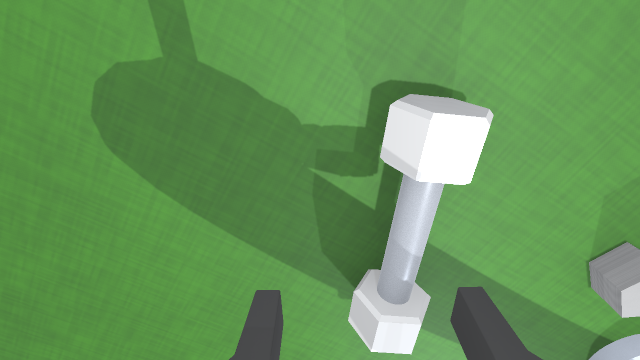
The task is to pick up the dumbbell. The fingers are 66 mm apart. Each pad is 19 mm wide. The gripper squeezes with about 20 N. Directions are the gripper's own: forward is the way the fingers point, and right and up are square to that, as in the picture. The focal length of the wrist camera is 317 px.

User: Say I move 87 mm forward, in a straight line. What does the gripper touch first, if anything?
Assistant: The dumbbell

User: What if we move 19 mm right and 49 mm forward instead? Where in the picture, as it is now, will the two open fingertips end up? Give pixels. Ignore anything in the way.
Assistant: (328, 232) and (455, 229)

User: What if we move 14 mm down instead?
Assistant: (284, 331) and (448, 329)

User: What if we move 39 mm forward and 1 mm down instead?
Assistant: (290, 245) and (423, 243)
